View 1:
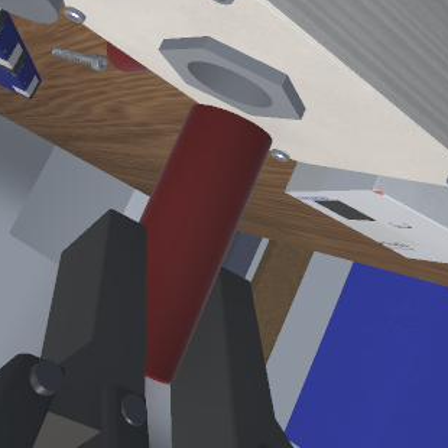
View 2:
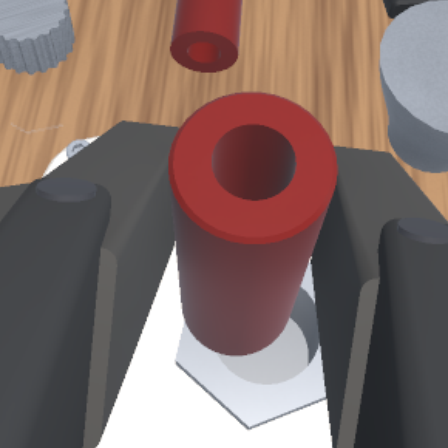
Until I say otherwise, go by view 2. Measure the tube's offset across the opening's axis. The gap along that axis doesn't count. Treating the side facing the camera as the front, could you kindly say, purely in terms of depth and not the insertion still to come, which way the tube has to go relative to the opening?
Toward the front
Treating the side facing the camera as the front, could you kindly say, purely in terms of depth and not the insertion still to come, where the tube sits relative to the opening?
Behind it
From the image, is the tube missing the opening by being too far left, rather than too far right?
Yes
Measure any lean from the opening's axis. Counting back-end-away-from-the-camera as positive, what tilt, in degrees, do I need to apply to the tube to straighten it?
3 degrees
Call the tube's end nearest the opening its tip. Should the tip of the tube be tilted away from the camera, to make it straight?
No
